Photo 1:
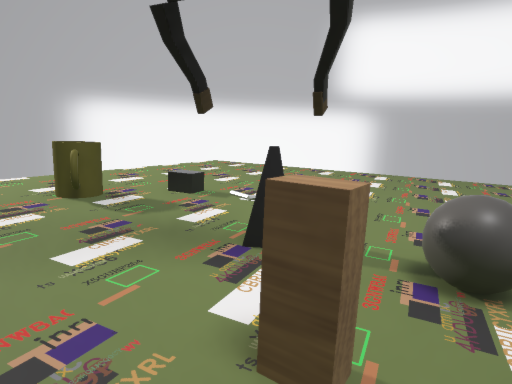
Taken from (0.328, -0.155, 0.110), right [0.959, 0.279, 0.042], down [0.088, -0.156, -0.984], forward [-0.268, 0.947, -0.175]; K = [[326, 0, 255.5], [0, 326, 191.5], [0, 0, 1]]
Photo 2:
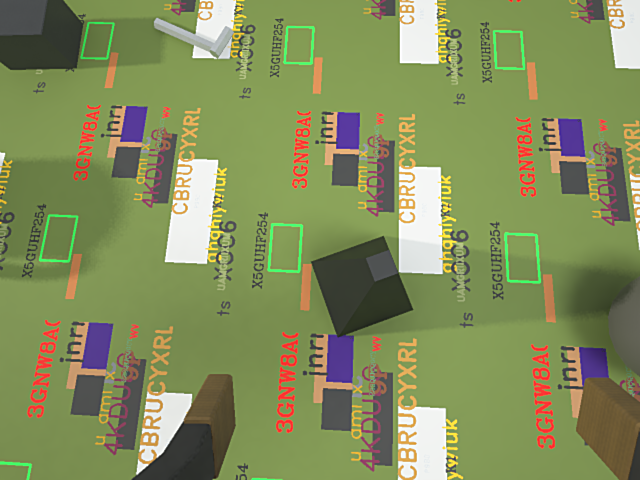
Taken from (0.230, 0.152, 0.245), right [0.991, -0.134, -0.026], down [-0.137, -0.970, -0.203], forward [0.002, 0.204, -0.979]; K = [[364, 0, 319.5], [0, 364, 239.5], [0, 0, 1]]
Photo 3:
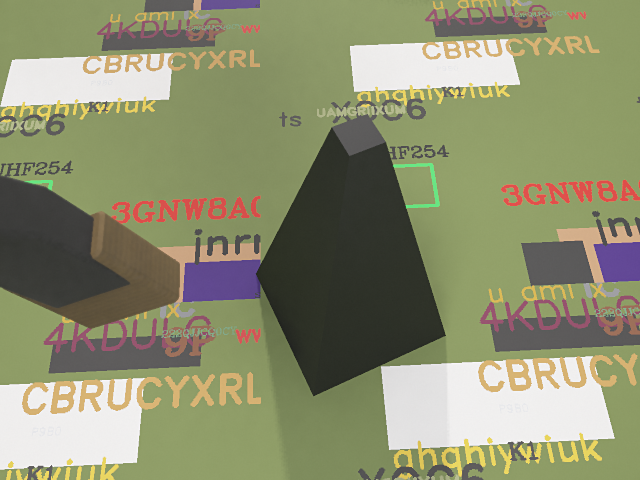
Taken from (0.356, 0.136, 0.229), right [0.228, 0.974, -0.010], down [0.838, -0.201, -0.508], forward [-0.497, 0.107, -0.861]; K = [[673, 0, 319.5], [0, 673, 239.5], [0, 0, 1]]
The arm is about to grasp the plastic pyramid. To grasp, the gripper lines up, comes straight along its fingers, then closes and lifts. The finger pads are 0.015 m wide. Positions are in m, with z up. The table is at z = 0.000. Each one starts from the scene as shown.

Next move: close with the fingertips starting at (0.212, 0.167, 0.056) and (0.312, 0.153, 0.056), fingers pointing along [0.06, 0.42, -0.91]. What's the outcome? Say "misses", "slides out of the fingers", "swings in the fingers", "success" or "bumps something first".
success

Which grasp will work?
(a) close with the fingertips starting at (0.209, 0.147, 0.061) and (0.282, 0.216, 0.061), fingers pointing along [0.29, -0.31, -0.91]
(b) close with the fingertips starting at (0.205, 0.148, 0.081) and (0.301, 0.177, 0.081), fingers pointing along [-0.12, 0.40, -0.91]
(b)

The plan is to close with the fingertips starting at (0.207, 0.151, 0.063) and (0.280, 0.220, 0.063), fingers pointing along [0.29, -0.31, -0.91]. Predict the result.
It slips out as the fingers close.

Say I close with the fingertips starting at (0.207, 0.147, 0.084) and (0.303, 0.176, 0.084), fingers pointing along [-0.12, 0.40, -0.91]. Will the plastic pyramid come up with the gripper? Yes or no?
Yes

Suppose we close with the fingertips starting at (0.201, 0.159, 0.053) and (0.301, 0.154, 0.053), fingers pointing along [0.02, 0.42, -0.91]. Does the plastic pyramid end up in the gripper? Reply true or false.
true
